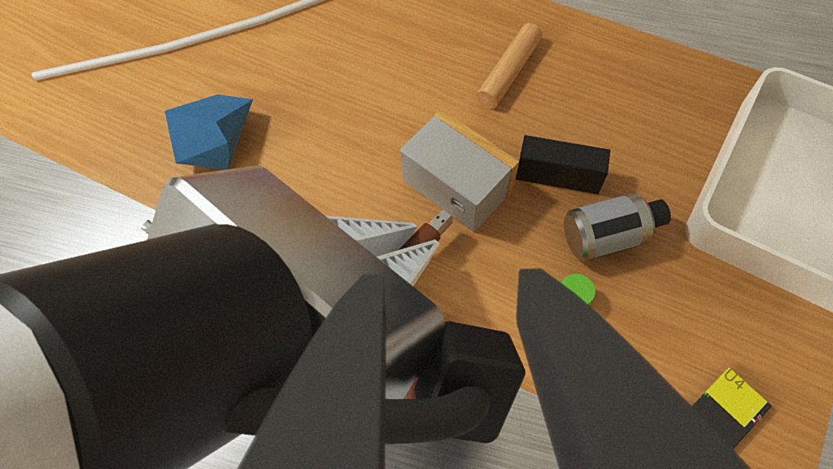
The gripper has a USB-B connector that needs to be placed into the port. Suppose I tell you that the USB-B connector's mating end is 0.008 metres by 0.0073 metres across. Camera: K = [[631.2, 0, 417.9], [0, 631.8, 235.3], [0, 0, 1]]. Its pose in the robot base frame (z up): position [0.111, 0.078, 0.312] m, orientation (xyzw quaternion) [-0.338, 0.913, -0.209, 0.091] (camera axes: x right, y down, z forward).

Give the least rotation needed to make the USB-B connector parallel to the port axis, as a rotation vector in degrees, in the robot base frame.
[0, 0, 0]

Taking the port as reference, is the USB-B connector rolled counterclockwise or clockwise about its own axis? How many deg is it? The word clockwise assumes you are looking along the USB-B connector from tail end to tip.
Can't tell exactly from this view: probably between 13.0° clockwise and 18.0° counterclockwise. A closer look or another angle would help.

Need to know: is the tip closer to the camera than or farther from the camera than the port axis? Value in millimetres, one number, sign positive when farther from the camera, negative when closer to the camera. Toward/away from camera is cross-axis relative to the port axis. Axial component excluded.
0.1

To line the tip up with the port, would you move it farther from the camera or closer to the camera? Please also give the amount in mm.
0.1 mm closer

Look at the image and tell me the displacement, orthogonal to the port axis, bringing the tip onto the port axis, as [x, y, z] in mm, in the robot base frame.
[0.0, 0.0, 0.1]
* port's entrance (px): (457, 204)
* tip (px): (447, 215)
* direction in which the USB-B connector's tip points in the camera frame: [0.65, -0.68, 0.32]
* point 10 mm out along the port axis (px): (445, 217)
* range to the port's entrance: 33.7 cm
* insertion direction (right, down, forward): [0.65, -0.68, 0.32]

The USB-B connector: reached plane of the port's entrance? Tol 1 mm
no
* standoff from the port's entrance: 8.5 mm
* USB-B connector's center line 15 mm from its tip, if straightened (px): (428, 234)
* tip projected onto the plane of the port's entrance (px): (457, 204)
